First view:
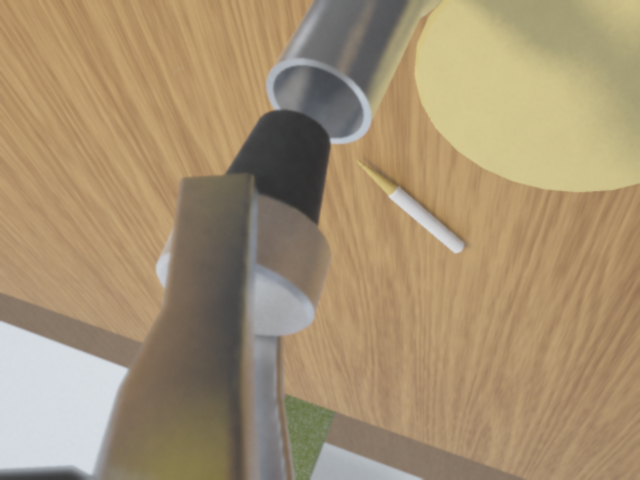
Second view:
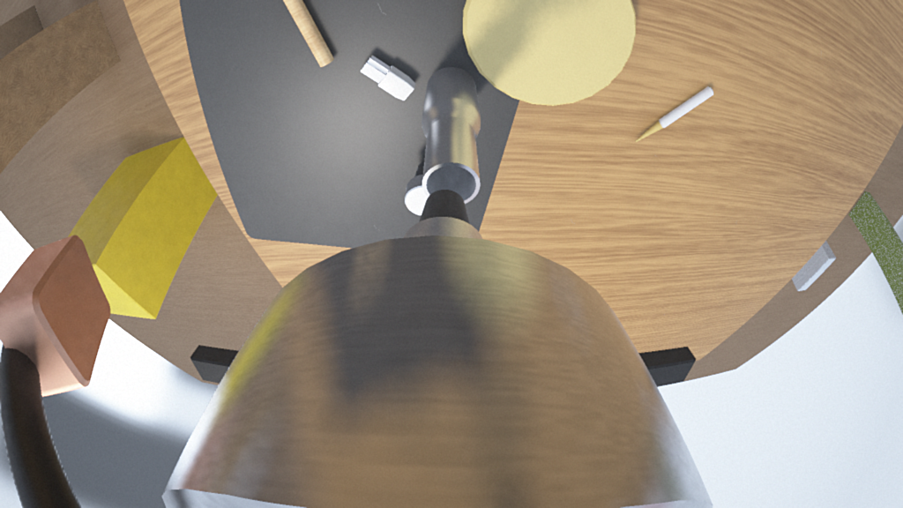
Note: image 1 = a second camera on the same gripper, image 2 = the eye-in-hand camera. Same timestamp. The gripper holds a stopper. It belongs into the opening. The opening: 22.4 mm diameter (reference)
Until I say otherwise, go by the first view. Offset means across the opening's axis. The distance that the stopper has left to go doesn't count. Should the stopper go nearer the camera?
No

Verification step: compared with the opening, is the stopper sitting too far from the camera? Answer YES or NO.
NO

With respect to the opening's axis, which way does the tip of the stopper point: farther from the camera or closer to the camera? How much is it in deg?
3° farther

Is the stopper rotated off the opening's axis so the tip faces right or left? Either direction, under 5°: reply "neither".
Left

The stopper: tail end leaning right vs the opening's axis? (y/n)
Yes

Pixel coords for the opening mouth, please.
(317, 103)

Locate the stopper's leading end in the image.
(293, 137)

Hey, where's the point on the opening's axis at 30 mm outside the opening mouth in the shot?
(263, 204)

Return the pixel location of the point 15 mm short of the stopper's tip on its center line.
(273, 192)

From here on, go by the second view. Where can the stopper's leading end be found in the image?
(444, 206)

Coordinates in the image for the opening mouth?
(451, 185)

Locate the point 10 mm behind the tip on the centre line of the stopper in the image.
(444, 220)

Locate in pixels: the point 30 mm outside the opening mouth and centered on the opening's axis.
(450, 235)

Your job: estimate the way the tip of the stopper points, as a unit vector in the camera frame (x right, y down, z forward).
[0.02, -0.71, 0.70]

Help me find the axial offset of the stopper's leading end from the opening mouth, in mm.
13.2

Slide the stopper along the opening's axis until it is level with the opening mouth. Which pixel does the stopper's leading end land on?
(445, 185)

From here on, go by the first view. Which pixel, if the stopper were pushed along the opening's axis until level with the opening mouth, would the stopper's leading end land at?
(316, 95)
